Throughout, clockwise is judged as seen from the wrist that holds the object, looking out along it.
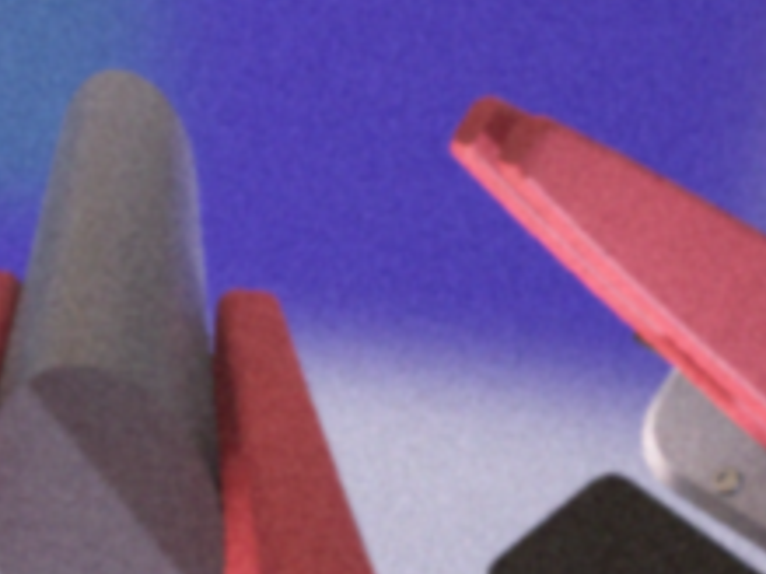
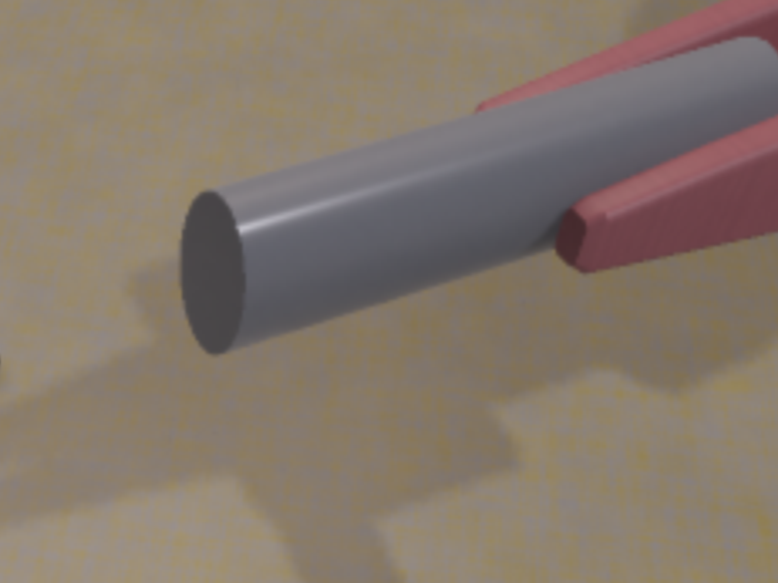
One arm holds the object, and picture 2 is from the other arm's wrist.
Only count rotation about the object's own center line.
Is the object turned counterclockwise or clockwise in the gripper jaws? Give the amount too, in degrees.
counterclockwise, 15°
